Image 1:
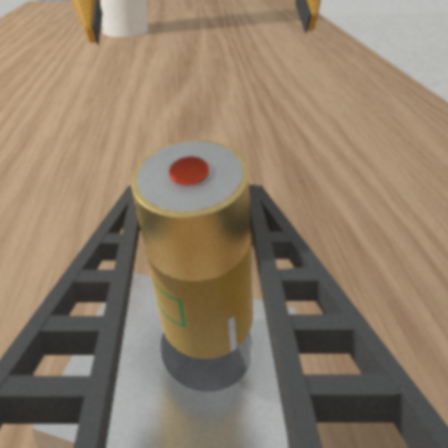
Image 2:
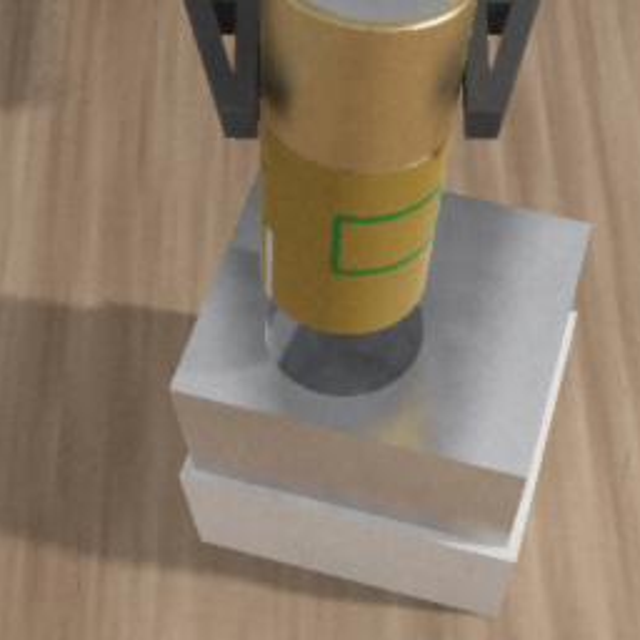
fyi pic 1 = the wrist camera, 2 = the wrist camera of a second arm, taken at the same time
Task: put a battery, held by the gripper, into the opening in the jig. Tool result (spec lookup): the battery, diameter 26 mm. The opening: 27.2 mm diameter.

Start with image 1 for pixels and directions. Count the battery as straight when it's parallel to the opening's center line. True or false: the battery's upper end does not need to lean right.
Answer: false
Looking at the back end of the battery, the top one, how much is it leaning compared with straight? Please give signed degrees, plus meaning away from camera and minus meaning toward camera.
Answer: -7°
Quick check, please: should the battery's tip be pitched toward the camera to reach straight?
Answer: Yes
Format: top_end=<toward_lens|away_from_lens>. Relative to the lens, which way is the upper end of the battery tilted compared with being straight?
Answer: top_end=toward_lens
